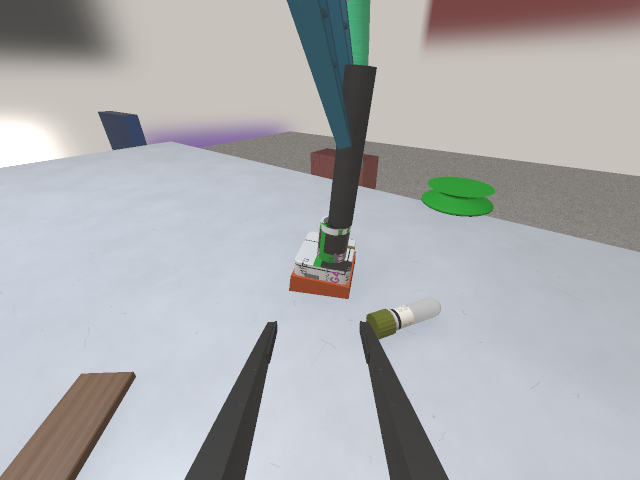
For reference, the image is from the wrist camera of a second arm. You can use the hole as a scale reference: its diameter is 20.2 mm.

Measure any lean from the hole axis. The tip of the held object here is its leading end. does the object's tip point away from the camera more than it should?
no
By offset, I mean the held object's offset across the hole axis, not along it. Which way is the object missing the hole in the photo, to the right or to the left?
It's missing it to the right.
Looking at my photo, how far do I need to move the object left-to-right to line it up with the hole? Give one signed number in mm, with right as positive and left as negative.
-3.3 mm
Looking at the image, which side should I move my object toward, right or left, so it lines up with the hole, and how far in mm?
Left, 3.3 mm
